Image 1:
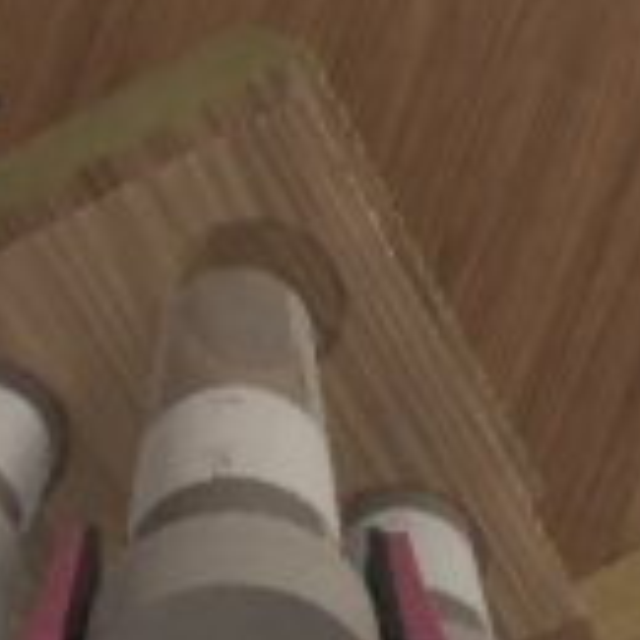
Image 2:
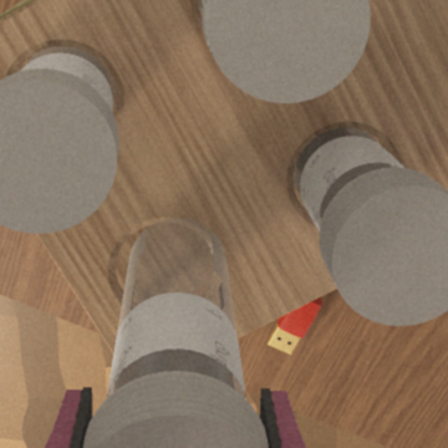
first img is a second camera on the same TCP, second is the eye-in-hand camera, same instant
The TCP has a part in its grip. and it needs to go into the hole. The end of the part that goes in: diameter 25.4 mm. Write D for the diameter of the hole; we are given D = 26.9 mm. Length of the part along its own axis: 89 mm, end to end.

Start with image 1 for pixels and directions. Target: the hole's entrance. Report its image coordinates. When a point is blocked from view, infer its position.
(255, 304)
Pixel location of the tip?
(235, 336)
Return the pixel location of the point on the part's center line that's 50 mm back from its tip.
(234, 499)
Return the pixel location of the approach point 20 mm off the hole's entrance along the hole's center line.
(250, 353)
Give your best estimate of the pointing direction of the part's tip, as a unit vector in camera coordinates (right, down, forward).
[0.00, -0.22, 0.97]
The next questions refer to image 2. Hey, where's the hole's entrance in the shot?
(165, 271)
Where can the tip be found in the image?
(177, 262)
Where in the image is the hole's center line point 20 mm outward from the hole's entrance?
(167, 307)
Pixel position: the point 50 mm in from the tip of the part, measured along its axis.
(176, 364)
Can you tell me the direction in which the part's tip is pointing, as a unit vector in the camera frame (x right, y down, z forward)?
[0.00, -0.22, 0.97]
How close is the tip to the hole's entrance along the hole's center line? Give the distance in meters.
0.004 m
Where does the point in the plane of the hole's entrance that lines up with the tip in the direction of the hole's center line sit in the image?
(177, 256)
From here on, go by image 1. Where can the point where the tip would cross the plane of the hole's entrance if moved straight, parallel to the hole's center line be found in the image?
(236, 328)
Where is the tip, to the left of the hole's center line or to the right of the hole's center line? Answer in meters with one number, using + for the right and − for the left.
-0.003
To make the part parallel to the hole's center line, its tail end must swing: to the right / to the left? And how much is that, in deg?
Left, 3°
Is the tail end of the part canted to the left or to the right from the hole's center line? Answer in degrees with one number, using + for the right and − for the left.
3
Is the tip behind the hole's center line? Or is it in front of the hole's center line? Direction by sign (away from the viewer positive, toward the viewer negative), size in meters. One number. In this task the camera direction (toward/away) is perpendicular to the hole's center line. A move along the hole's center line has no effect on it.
0.005
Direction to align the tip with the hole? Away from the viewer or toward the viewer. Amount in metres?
Toward, 0.005 m
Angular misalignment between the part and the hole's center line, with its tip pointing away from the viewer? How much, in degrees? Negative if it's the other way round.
-1
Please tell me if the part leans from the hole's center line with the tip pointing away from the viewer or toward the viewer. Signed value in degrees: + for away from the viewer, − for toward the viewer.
-1
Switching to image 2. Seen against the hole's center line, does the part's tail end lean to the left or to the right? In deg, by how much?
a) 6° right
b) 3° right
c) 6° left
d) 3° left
d
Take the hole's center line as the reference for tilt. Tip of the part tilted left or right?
Right
